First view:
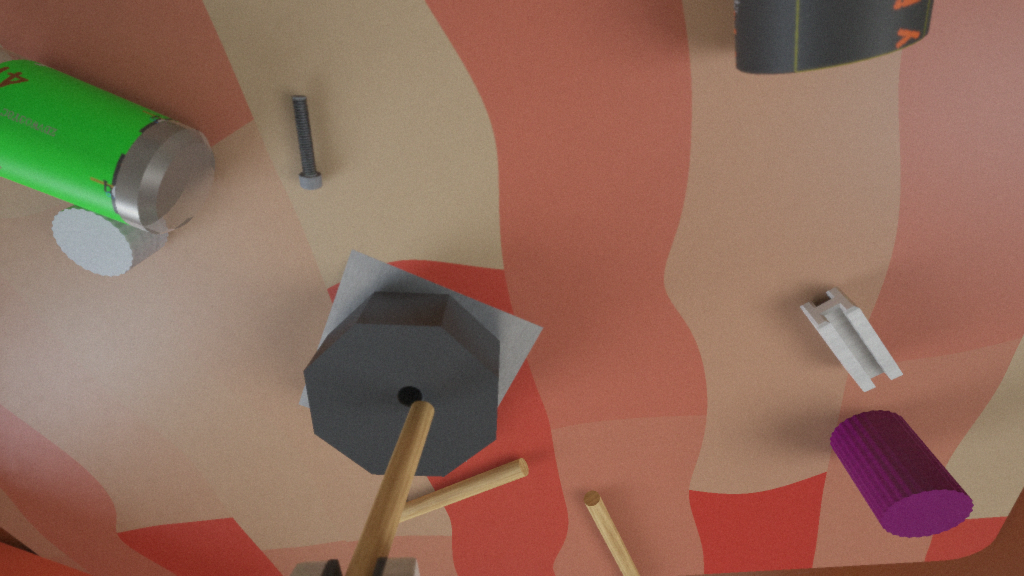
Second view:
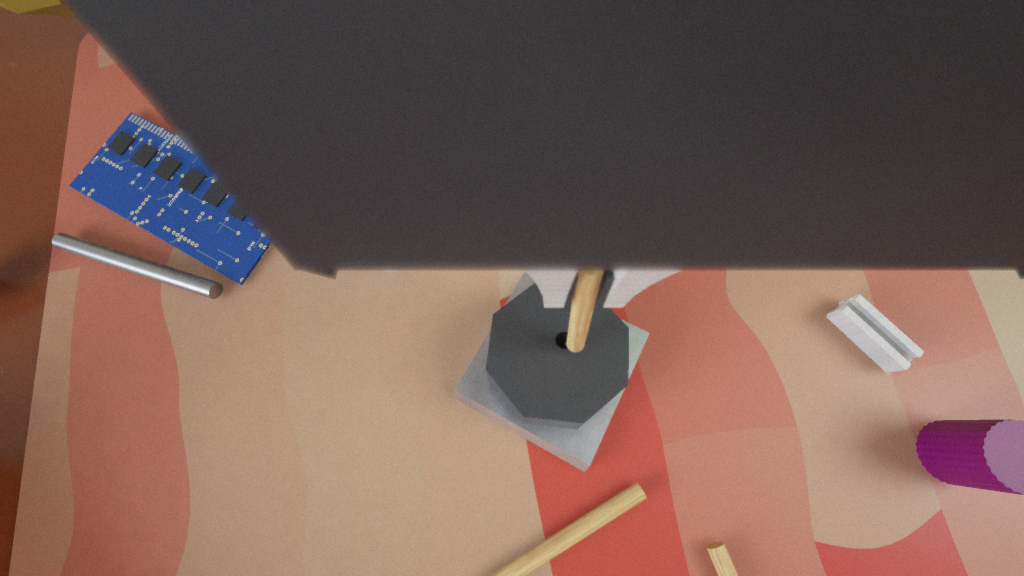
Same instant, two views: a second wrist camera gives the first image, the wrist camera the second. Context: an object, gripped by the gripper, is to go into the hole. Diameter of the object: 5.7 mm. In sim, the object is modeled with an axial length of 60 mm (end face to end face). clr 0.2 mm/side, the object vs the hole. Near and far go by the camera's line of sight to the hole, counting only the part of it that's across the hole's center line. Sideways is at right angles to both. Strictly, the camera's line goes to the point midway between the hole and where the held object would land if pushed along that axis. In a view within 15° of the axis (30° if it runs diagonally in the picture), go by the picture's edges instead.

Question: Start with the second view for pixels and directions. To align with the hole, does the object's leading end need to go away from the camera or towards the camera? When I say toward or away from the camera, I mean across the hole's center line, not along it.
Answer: away

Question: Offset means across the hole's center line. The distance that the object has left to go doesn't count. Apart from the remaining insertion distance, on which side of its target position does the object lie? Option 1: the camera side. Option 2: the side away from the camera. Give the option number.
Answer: 1

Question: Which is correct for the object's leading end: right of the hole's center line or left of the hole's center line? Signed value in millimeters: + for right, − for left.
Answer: 3.8

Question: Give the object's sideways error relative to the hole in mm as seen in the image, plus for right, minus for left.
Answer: +3.8 mm

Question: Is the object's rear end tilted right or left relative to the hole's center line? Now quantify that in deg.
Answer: left, 4°

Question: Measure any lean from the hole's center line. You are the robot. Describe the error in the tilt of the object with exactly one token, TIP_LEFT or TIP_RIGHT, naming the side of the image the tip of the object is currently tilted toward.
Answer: TIP_RIGHT

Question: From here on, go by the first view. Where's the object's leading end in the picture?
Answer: (422, 410)

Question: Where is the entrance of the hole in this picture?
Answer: (410, 396)

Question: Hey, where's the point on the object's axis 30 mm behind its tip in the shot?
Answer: (384, 518)

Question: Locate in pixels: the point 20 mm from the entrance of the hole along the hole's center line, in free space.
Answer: (391, 458)

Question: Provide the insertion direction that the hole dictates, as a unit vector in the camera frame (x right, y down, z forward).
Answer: [0.00, -0.43, 0.90]

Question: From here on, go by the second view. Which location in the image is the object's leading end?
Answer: (575, 343)

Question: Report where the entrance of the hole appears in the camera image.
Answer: (564, 339)

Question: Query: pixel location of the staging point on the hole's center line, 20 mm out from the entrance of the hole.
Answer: (571, 320)

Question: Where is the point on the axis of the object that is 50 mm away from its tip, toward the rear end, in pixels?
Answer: (587, 281)

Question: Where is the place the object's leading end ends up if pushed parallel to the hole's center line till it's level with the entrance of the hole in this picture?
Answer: (574, 346)

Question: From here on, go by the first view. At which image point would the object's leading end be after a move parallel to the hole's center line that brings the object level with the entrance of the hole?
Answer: (424, 403)

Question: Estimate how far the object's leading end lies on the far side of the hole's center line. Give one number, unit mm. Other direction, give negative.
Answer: 0.9

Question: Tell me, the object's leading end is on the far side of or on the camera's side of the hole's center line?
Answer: far side
